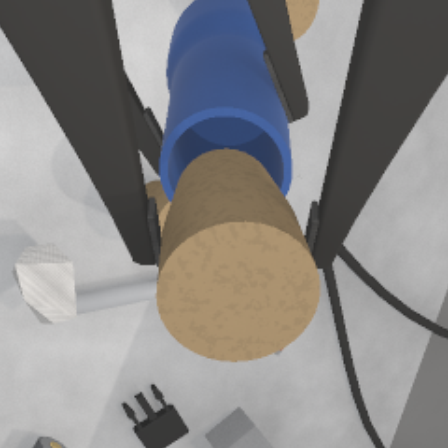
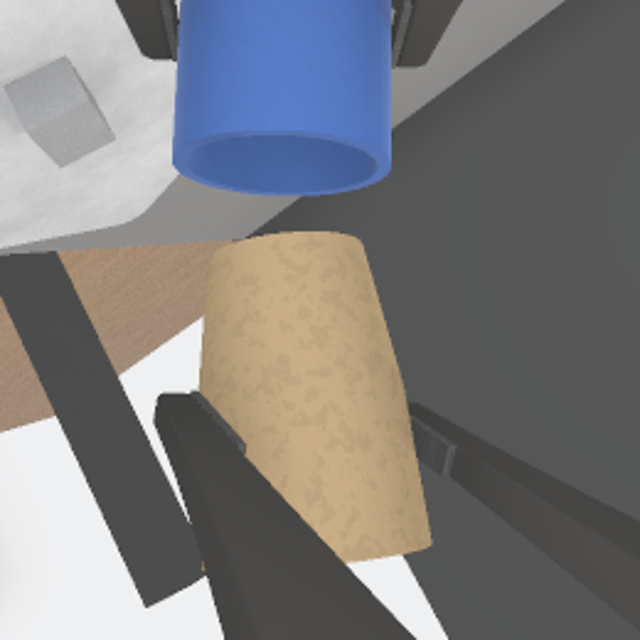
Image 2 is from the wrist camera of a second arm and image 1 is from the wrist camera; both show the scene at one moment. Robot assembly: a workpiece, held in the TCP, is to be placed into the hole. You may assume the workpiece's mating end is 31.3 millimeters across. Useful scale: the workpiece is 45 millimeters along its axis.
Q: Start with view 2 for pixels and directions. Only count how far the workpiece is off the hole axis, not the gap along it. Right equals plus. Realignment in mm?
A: -0.9 mm

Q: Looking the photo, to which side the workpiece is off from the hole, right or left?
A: Right

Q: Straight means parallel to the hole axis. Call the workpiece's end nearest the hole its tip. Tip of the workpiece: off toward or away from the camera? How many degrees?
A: Away, 4.0°

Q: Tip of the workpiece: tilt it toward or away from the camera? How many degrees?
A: Toward, 4.0°

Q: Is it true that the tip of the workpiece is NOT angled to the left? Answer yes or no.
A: no

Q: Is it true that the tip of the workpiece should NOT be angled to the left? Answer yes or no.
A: yes

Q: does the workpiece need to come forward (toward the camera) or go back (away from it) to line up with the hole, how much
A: back, 1.9 mm
